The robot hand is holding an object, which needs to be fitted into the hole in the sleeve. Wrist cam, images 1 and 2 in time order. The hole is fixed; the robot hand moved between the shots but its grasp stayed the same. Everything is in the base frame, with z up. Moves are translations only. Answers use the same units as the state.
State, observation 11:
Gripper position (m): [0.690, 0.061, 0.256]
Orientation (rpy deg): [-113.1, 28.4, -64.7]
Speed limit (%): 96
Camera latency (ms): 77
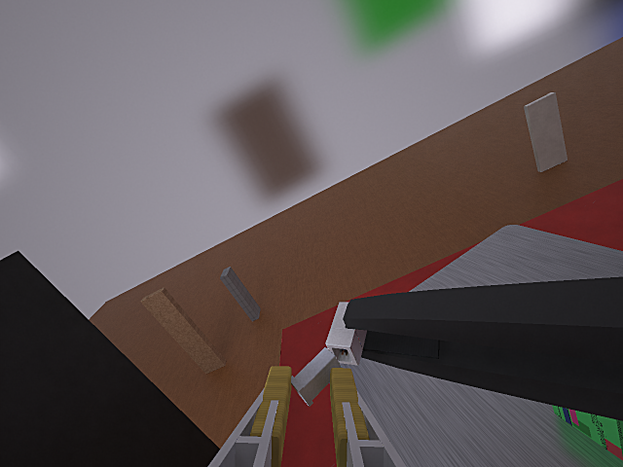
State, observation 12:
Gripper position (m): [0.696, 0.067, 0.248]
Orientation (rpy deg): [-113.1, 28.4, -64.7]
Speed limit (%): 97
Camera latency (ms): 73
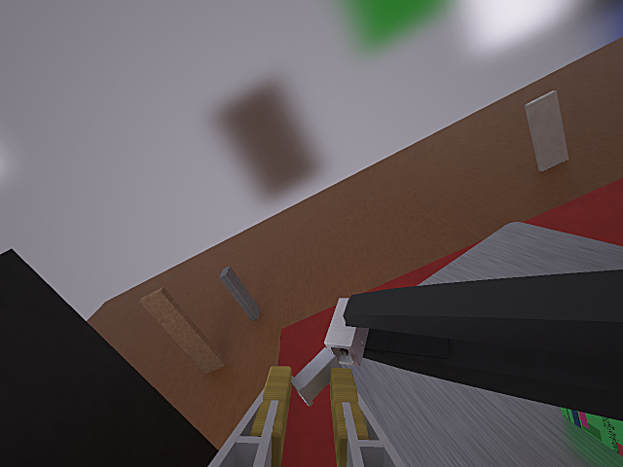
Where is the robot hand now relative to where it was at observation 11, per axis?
[0.006, 0.006, -0.008]

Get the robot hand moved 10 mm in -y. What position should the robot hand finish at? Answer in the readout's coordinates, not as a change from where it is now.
[0.696, 0.057, 0.248]

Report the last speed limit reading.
97%
